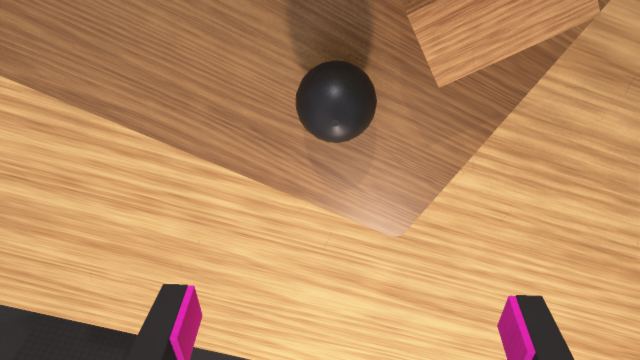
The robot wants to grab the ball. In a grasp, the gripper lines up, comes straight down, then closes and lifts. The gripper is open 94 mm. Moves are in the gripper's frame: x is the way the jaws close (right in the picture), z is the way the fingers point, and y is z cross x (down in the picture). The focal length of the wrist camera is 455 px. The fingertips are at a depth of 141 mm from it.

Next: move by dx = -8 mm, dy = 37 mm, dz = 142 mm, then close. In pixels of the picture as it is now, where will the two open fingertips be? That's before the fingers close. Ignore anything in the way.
[257, 147] and [411, 150]

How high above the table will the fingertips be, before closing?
31 mm

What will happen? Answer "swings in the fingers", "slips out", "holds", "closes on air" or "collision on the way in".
slips out

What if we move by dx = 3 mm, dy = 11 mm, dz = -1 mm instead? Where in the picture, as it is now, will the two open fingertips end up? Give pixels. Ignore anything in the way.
[213, 324] and [505, 335]

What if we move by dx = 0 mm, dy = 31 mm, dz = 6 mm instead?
[218, 338] and [477, 348]
